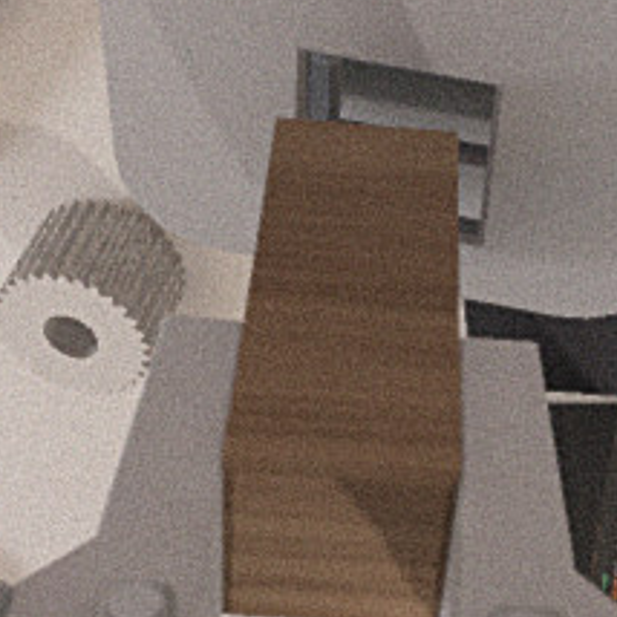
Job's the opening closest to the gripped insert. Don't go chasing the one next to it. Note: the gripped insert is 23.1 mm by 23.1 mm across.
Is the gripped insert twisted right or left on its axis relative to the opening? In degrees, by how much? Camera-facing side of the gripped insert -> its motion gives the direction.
right, 1 deg
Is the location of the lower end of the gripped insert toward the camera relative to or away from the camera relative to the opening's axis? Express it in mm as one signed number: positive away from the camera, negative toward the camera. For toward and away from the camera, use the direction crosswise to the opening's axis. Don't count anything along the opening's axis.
+5
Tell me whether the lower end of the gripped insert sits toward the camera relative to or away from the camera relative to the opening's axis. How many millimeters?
away, 5 mm
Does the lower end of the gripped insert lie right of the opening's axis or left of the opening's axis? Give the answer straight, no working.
left
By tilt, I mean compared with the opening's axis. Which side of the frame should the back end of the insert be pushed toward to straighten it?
Left
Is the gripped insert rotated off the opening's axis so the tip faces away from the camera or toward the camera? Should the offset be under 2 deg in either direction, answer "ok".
away
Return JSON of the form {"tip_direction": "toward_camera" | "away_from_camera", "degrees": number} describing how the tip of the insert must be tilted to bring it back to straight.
{"tip_direction": "toward_camera", "degrees": 9}
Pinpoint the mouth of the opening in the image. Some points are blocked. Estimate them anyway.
(393, 151)
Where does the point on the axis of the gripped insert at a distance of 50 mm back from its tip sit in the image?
(343, 450)
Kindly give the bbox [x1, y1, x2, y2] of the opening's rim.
[302, 54, 495, 240]
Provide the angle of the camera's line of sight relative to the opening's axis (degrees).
39 deg
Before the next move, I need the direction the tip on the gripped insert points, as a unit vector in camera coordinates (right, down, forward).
[0.02, -0.68, 0.73]
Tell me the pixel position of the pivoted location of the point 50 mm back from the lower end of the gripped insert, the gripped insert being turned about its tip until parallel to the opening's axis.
(254, 471)
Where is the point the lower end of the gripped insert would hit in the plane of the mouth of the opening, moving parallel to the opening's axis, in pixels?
(369, 176)
